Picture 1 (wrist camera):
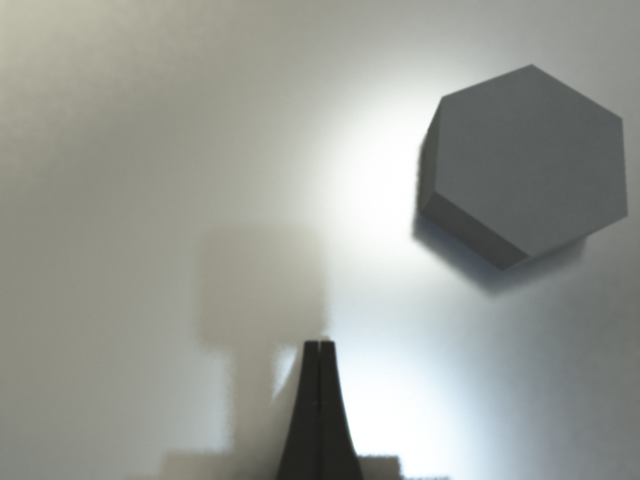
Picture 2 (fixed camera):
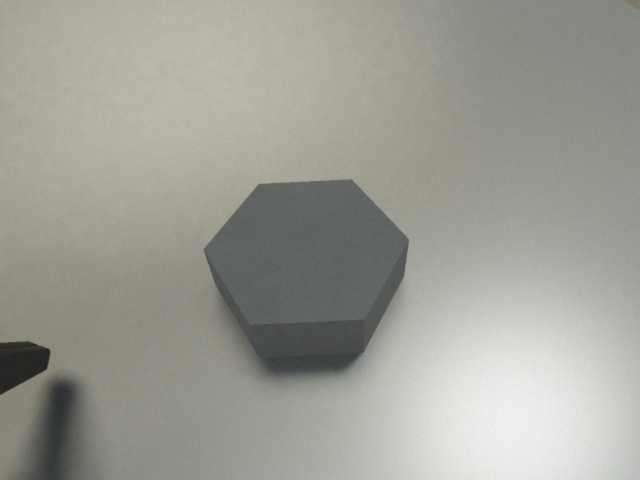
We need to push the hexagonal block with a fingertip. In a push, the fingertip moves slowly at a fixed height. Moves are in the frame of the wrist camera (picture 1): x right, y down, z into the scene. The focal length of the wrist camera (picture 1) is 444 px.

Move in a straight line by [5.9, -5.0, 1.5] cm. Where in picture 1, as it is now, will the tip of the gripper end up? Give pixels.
[507, 177]

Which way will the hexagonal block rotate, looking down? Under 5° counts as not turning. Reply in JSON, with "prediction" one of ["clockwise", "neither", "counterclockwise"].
{"prediction": "neither"}

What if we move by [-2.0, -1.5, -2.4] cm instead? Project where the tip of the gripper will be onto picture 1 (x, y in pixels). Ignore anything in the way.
[233, 304]

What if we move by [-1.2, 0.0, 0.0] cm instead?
[278, 348]
